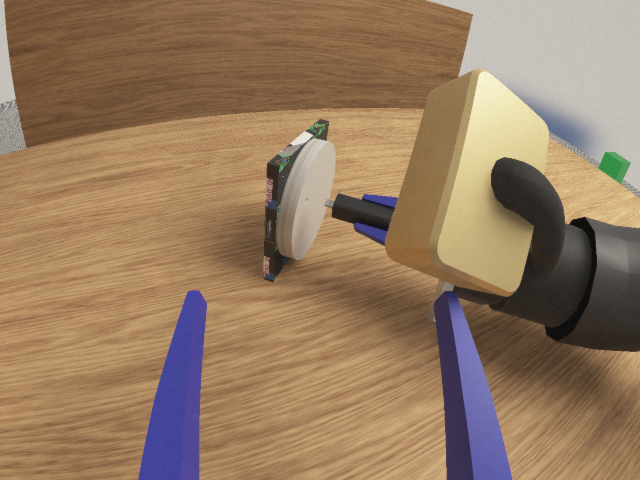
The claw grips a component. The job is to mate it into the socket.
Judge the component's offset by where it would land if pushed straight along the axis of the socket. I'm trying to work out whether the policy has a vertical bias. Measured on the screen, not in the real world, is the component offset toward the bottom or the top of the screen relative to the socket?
Top
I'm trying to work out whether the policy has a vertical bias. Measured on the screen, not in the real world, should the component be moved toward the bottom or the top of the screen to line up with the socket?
Bottom
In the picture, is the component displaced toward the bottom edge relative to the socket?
No
